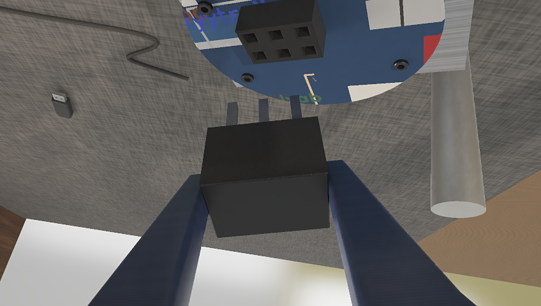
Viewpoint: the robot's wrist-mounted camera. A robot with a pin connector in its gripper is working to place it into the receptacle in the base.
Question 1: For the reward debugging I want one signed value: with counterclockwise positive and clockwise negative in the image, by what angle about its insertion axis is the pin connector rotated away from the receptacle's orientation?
-11°
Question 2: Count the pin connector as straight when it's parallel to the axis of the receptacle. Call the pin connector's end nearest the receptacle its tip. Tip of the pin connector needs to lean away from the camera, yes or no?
No
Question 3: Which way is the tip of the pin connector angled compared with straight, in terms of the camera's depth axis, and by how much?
Away from the camera, 24°
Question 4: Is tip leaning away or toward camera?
away
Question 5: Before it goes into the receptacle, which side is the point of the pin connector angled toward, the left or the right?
It's angled toward the left.
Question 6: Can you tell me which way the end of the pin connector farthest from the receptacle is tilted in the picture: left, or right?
Right
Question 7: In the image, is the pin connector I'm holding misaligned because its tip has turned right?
No
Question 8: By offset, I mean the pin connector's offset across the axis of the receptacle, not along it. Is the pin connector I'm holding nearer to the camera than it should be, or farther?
It's nearer than it should be.
